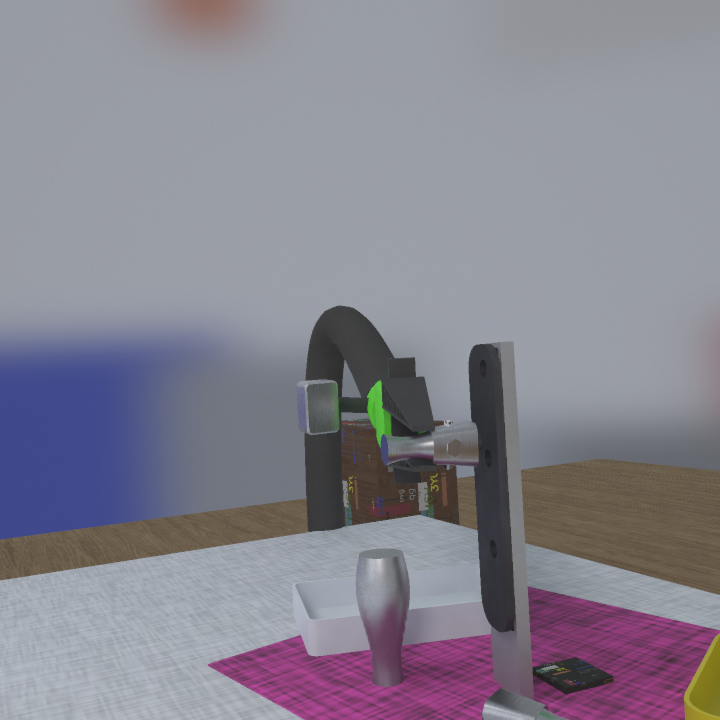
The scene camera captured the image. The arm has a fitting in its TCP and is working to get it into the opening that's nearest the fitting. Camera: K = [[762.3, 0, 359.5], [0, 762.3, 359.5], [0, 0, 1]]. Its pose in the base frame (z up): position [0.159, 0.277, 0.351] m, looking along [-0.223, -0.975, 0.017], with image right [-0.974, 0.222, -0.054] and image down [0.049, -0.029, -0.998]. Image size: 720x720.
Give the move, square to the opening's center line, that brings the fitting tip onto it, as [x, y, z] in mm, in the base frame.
[0.0, -0.3, -10.5]

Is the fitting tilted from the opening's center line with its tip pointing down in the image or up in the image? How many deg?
0 degrees

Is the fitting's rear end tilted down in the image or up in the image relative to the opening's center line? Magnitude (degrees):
0 degrees

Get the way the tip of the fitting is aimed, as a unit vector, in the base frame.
[-1.00, 0.00, 0.00]

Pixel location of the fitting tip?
(478, 442)

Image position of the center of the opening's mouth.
(488, 458)

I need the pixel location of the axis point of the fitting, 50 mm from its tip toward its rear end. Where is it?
(401, 448)

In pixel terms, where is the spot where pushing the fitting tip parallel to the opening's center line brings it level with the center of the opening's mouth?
(487, 441)

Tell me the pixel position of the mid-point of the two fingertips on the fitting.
(424, 448)

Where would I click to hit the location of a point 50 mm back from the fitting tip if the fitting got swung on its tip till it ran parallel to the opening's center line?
(401, 448)

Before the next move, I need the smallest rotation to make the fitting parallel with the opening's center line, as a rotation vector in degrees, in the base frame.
[0, 0, 0]

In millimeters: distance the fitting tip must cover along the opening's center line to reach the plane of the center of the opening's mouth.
5.7 mm

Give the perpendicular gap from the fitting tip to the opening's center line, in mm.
10.5 mm
